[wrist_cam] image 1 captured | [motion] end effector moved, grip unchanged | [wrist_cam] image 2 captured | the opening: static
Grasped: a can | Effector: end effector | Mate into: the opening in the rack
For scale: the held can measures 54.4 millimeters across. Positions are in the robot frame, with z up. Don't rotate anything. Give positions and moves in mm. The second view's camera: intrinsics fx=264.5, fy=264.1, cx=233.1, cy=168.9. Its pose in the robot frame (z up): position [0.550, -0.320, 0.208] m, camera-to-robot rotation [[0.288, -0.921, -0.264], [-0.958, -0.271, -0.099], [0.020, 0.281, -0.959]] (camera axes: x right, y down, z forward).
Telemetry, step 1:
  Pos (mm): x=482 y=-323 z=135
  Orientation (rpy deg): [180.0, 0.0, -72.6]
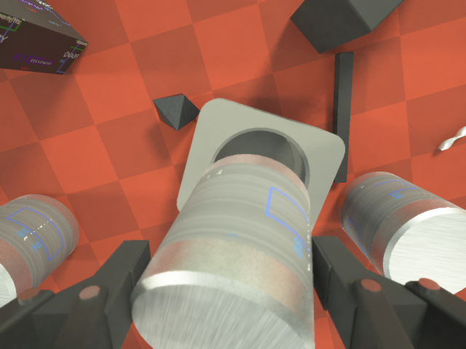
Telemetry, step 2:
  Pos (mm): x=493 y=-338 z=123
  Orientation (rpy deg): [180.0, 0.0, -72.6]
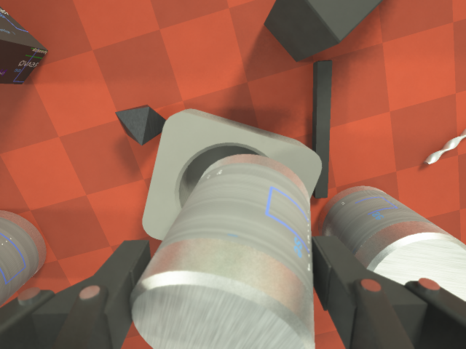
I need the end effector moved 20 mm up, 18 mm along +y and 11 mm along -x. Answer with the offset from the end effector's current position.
x=-11 y=18 z=20
